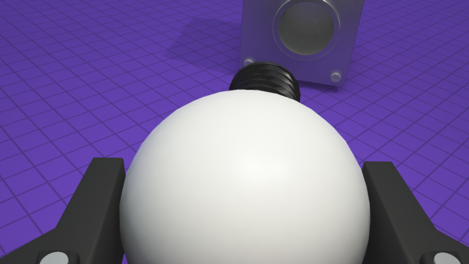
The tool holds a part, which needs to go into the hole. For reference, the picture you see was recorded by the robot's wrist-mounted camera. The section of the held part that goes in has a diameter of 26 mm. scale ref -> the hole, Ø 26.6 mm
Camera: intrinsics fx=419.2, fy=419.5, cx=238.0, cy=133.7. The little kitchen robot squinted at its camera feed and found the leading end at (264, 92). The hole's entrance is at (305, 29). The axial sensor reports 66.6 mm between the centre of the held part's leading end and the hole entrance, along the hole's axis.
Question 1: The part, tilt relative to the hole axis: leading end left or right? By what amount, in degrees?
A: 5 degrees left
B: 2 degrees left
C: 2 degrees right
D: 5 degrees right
A
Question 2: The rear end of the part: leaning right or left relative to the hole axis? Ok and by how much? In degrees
right, 5 degrees
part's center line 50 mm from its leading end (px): (248, 184)
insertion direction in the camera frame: [0.22, -0.55, 0.80]
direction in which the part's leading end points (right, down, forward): [0.13, -0.56, 0.82]
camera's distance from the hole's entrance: 21.2 cm
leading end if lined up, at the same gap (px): (288, 95)
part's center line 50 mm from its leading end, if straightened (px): (232, 181)
